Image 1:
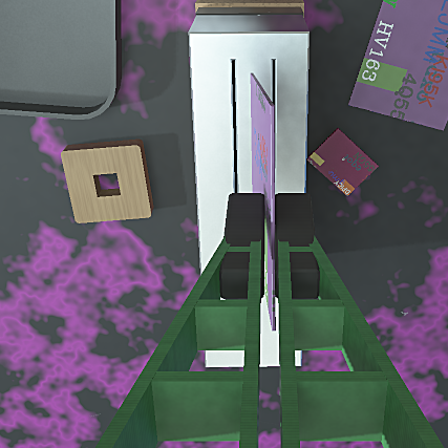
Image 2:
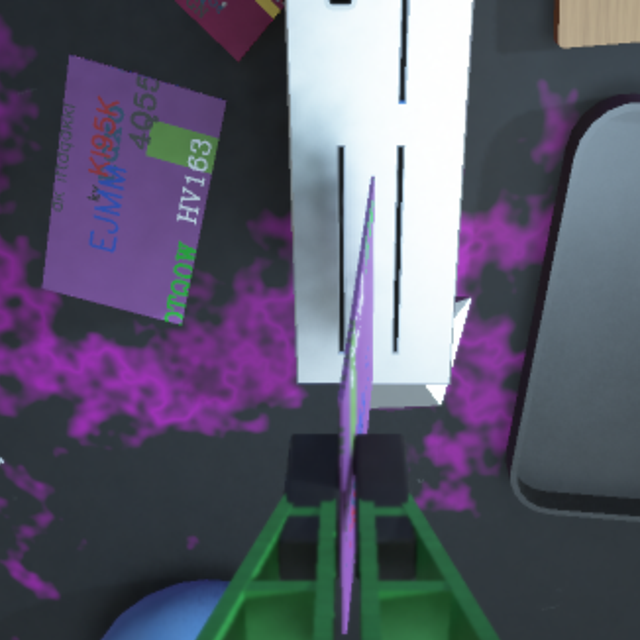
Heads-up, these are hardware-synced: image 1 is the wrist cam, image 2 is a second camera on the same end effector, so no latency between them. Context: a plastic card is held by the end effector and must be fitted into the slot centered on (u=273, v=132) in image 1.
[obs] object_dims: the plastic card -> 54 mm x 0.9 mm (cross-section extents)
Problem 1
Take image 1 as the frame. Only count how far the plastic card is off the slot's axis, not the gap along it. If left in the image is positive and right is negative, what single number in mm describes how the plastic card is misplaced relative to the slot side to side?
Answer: +7.8 mm
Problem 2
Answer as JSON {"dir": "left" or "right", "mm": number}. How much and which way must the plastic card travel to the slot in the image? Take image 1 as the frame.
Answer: {"dir": "right", "mm": 7.8}
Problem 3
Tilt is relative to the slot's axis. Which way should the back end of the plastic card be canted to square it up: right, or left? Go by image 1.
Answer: It should be canted left.
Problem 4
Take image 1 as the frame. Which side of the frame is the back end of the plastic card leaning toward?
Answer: Right
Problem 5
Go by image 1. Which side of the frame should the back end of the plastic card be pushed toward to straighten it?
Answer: Left
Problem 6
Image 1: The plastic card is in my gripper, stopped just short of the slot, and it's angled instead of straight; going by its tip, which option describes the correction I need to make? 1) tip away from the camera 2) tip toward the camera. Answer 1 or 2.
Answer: 2
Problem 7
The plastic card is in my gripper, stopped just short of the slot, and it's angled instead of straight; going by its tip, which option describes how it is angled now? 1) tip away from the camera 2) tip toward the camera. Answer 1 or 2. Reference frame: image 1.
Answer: 1
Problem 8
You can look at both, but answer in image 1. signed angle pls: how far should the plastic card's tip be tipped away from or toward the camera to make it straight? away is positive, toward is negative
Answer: -8°
